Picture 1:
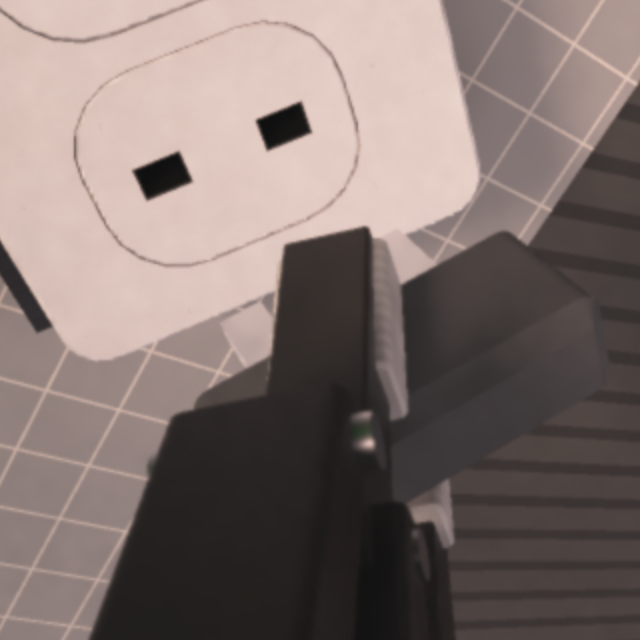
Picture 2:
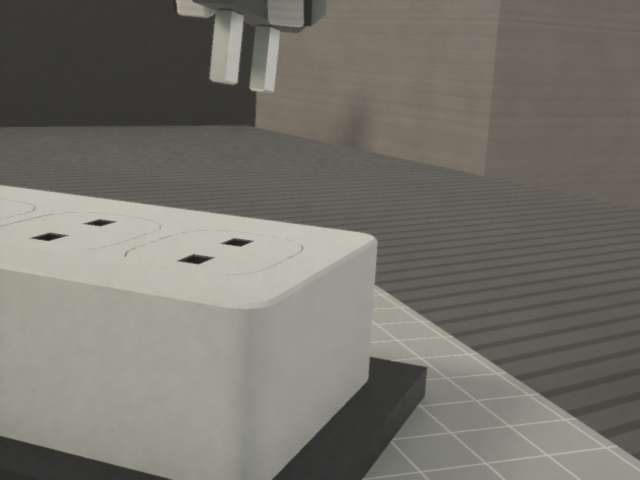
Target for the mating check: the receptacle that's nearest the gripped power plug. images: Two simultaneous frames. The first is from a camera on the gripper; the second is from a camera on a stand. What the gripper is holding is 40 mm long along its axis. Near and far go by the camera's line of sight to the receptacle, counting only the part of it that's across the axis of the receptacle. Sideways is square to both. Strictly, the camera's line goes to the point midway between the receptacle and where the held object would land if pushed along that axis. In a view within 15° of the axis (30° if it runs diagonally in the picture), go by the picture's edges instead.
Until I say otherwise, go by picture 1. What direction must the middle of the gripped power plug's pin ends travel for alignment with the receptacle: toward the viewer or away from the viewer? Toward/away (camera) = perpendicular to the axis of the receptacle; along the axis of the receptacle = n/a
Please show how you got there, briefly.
Picture 1: leading end at (313, 283), receptacle at (224, 151)
Picture 2: leading end at (243, 87), receptacle at (217, 250)
Let g be the gap along the axis, d the offset away from picture 1's camera, and s the offset to the right in picture 1
s ≈ 2.5 mm
In picture 1 it looks 21.5 mm out along the axis: 0.43 g + 0.9 d - 0.02 s = 21.5
In picture 2 it looks 39.7 mm out along the axis: 0.97 g - 0.09 d + 0.21 s = 39.7
Solving: g = 40.8 mm, d = 4.5 mm
So: toward

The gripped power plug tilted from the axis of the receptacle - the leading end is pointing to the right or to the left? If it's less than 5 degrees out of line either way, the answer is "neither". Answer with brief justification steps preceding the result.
Leading end at (313, 283)
30 mm back along its center line: (411, 399)
If it were straight, that would be at (382, 410)
The difference has a component of 30.8 px to the right
At about 8.48 px/mm, that's 30.8 / 8.48 = 3.6 mm
Its back end leans asin(3.6 / 30) = 7° that way, so its leading end points to the left
So: left

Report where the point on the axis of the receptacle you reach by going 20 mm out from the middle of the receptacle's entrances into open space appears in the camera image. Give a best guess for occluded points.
(250, 202)

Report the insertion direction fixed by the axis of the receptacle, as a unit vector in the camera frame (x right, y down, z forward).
[-0.33, -0.55, 0.76]

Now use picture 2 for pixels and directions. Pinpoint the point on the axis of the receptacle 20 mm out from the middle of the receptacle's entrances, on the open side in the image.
(219, 171)

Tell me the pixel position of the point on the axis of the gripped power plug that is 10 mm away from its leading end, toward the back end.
(247, 45)

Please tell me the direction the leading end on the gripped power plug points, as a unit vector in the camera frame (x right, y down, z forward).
[-0.11, 0.99, 0.11]

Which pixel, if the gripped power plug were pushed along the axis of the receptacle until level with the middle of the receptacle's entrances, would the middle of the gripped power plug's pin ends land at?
(237, 250)

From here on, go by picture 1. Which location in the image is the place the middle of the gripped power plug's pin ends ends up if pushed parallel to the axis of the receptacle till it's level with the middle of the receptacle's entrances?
(248, 165)
